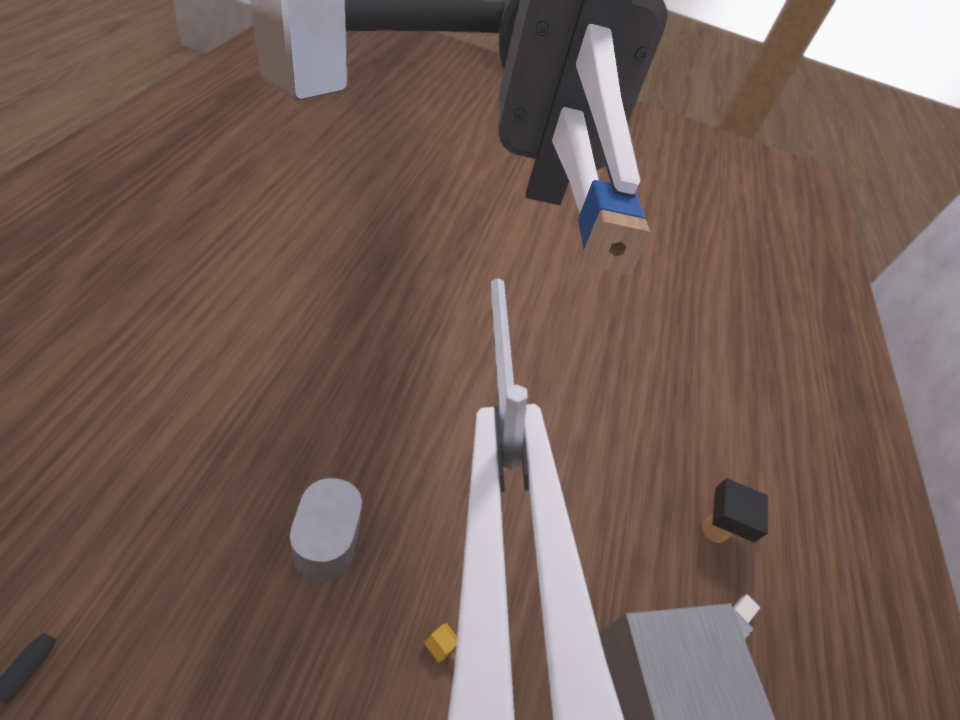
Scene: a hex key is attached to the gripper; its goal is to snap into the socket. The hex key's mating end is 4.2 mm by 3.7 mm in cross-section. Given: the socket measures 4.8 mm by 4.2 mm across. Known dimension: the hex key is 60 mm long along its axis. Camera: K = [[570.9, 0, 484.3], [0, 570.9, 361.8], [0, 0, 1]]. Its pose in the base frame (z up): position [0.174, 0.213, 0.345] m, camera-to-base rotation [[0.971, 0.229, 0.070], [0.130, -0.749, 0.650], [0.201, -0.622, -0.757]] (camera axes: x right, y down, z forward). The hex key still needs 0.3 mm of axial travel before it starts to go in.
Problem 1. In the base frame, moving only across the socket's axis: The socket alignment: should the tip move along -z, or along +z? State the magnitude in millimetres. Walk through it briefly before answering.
Move right ≈ 33.2 mm, along [0.92, 0.12, 0.38]
Move farther from the camera ≈ -5.6 mm, along [0.39, -0.06, -0.92]
z: 33.2 × 0.38 + -5.6 × -0.92 = 17.8 mm
=> +z, 17.8 mm

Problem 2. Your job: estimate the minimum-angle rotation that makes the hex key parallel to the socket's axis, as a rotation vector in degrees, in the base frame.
[-1, 0, -4]

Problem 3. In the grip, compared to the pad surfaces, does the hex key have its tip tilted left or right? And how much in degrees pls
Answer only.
0 degrees

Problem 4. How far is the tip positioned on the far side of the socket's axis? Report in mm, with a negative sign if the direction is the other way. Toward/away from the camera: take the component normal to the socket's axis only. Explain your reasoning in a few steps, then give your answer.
Tip at (497, 283), socket at (617, 249)
Gap along the axis ≈ 0.3 mm
Pushed straight in, it lands at (497, 283)
Its miss has a component of 16.9 px farther from the camera
Scale that way ≈ 3.04 px/mm
Offset = 16.9 / 3.04 = 5.6 mm
=> +5.6

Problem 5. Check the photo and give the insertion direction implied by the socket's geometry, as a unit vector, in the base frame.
[-0.09, 0.99, -0.10]

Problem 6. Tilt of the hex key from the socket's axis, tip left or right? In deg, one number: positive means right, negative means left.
-3

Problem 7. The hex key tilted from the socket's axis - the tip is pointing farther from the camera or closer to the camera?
closer

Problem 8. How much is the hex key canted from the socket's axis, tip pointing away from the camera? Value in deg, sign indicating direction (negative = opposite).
-2

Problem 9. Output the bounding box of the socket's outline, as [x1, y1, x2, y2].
[608, 241, 626, 256]

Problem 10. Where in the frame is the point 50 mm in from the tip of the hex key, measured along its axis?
(509, 427)

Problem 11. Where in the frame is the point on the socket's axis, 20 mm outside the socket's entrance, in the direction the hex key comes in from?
(629, 295)

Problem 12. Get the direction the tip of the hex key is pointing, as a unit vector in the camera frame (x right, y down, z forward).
[-0.04, -0.72, 0.69]

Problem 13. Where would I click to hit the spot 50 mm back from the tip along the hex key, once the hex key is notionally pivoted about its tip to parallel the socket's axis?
(496, 422)
